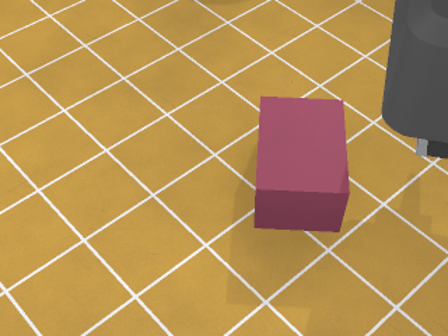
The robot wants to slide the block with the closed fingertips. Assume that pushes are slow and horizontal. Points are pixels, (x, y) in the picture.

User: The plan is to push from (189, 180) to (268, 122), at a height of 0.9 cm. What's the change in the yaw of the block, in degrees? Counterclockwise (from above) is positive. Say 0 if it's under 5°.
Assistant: -14
